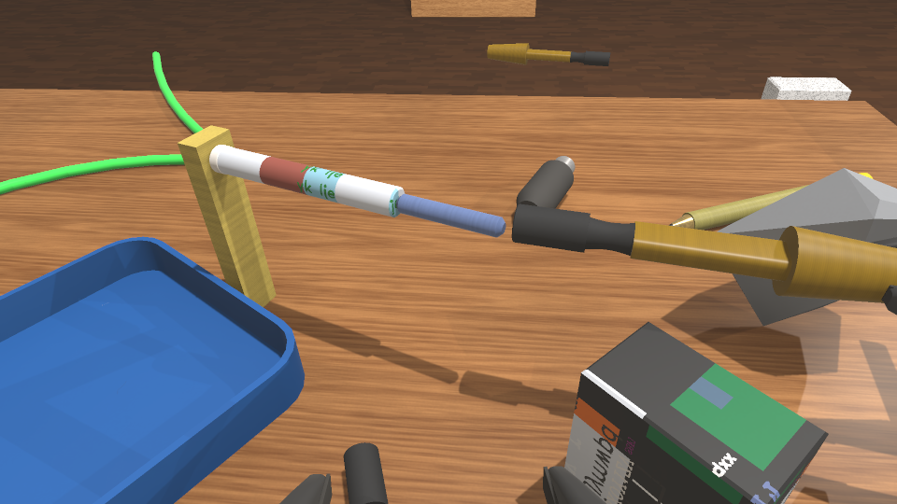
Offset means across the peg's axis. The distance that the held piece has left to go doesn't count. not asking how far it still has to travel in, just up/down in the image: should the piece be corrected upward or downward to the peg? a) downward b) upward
a

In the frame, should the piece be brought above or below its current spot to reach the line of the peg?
Below

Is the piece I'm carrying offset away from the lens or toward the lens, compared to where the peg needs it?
It's offset toward the lens.

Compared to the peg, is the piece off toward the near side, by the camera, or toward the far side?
Toward the near side, 1.5 mm.

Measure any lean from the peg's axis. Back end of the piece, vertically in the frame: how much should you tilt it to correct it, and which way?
6°, down

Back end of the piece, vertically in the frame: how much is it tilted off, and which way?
6°, up

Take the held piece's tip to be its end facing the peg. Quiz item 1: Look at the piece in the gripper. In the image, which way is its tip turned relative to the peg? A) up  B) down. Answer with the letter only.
B

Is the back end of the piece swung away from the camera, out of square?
Yes

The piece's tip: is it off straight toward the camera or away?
Toward, by 8°.

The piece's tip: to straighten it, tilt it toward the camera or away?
Away, by 8°.
